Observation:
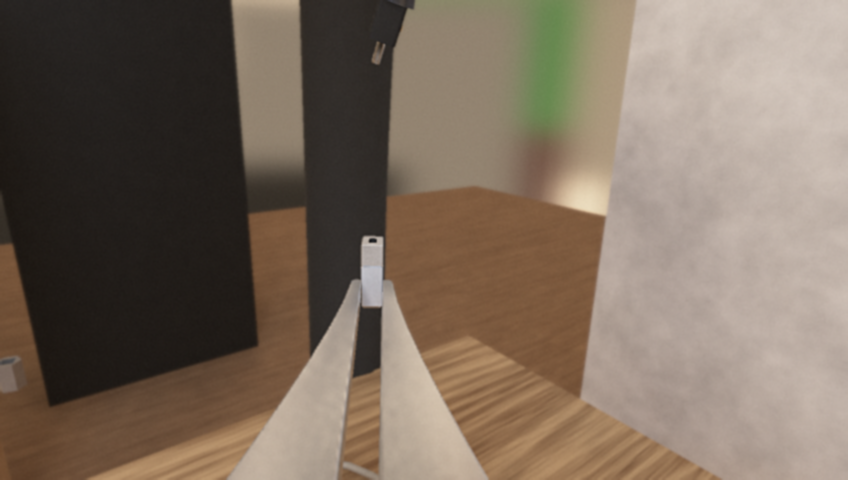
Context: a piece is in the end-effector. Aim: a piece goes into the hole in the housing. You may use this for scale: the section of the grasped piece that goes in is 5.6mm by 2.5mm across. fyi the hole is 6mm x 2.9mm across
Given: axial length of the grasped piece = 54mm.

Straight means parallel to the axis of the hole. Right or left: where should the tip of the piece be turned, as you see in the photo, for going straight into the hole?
right
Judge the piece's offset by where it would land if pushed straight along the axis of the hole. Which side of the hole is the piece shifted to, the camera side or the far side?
The camera side, 6 mm.
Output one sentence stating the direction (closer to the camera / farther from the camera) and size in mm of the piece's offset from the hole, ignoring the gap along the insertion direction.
The piece is 6 mm closer to the camera.
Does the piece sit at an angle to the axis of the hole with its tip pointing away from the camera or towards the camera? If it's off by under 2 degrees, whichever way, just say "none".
away
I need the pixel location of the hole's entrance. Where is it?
(372, 240)
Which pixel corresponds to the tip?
(375, 61)
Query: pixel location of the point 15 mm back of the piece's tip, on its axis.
(390, 11)
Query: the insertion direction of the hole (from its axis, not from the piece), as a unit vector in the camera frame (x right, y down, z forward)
[-0.04, 0.96, 0.29]
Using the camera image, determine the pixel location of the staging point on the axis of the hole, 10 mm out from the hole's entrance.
(373, 213)
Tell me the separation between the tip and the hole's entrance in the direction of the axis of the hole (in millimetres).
60 mm
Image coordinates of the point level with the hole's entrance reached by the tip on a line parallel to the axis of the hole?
(373, 245)
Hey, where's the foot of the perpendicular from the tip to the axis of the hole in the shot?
(374, 62)
